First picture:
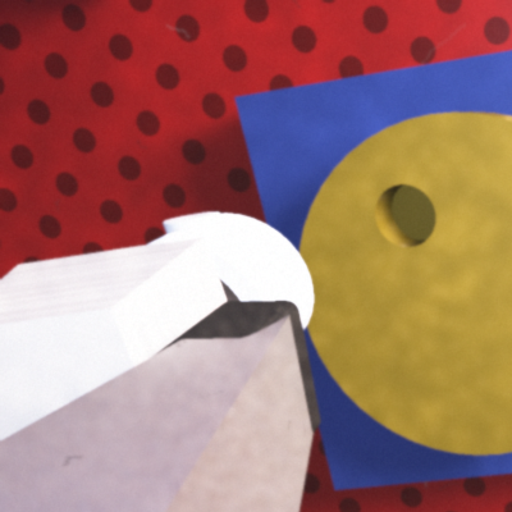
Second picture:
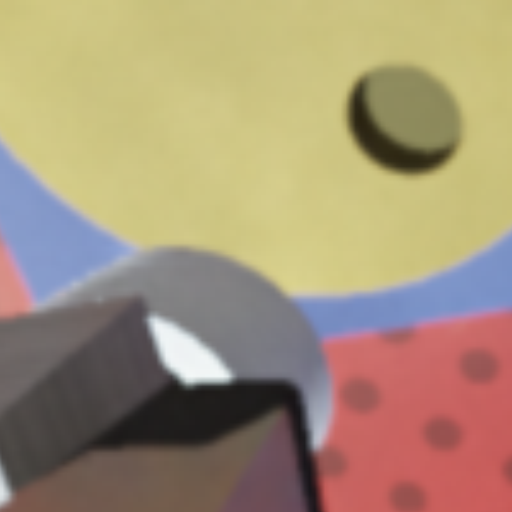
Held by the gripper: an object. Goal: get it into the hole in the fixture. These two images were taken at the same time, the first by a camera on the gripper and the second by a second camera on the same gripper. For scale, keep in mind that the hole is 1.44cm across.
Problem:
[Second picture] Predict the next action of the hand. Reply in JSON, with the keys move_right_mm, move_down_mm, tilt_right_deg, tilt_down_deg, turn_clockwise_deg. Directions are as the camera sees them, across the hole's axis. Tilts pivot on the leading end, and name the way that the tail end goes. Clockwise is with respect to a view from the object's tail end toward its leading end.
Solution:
{"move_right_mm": 0.1, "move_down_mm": -0.1, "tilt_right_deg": 4, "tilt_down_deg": 7, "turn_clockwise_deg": 0}
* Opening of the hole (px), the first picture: (405, 216)
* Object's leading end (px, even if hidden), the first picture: (268, 265)
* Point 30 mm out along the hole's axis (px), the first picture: (352, 235)
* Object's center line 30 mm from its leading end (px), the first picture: (169, 337)
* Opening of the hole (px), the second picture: (404, 120)
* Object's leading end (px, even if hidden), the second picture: (251, 335)
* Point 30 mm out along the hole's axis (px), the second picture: (345, 203)
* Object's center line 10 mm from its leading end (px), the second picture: (203, 373)
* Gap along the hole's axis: 63.1 mm
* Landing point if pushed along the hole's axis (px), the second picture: (404, 121)
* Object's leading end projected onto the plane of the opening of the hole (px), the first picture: (405, 215)
